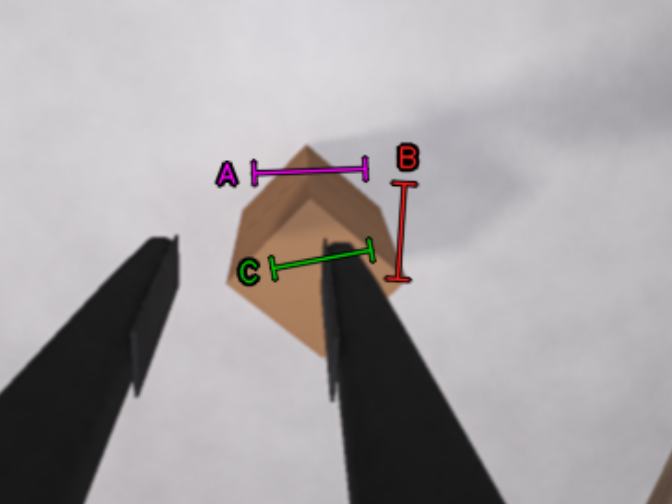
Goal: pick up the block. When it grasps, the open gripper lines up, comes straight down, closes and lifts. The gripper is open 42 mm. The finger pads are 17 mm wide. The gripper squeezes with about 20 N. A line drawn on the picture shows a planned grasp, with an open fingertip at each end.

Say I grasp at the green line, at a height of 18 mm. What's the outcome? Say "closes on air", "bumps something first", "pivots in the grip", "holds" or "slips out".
bumps something first
